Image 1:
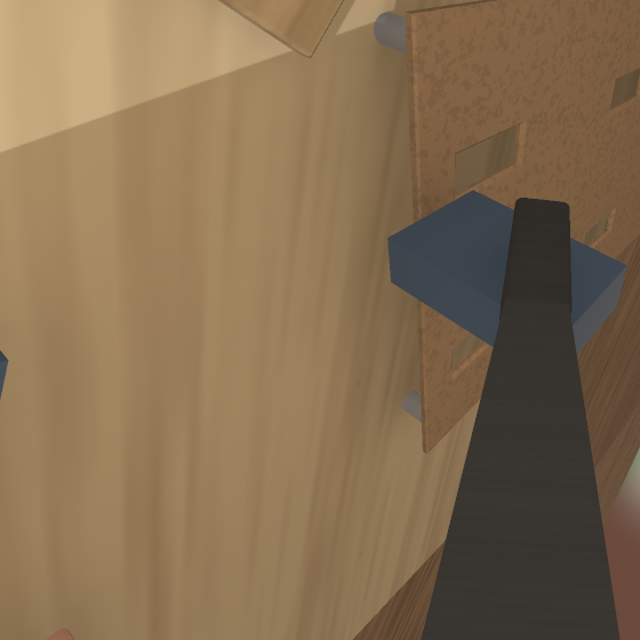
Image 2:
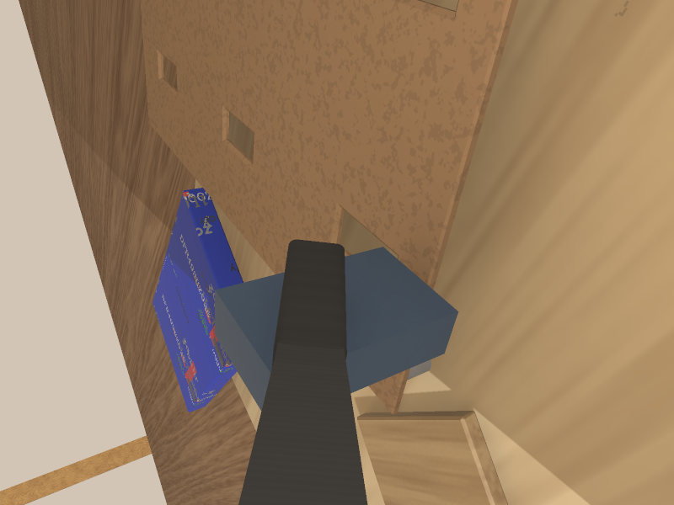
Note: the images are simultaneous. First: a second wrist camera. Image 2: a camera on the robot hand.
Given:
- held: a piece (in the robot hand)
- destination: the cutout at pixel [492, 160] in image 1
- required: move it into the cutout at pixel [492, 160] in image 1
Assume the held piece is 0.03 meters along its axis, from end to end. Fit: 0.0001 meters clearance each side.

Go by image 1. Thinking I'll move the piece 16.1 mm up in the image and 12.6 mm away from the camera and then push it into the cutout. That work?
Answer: Yes. It's already straight, so go ahead.
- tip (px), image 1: (434, 233)
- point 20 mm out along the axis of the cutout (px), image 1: (580, 200)
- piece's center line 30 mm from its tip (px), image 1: (590, 320)
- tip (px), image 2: (412, 297)
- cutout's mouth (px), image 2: (361, 250)
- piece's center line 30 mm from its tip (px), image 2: (242, 354)
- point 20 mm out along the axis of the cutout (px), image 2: (270, 273)
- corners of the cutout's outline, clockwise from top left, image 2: (338, 208), (394, 256), (385, 294), (333, 244)
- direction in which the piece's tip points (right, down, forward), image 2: [0.83, -0.21, 0.51]
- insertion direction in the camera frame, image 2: [0.83, -0.21, 0.51]
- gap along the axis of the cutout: 4.5 mm
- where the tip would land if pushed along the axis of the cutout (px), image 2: (432, 290)
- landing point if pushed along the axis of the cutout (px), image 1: (414, 222)
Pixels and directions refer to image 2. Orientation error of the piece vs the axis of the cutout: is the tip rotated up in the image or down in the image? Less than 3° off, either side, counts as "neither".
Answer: neither
